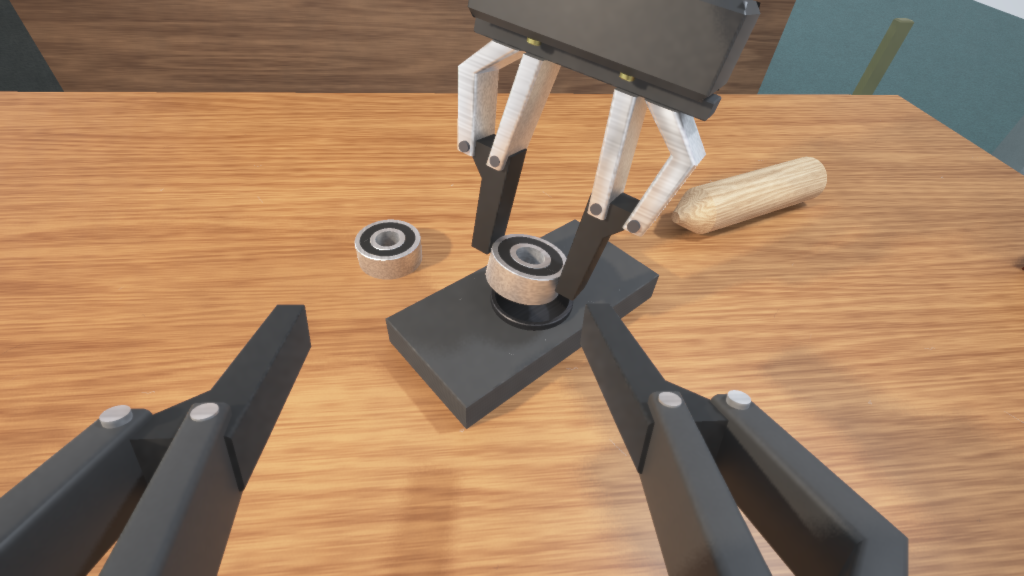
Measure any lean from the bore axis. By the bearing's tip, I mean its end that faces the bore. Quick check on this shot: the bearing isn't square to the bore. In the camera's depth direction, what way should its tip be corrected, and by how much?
Away from the camera, 8°
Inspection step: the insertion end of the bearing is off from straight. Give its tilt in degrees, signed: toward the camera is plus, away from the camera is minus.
8°
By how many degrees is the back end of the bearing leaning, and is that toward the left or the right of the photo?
9°, toward the right.
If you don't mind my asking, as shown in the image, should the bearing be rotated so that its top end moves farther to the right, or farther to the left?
Its top end should move 9° farther to the left.
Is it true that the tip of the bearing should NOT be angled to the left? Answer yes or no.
yes
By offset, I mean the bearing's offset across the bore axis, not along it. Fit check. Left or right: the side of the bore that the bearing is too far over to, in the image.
Left
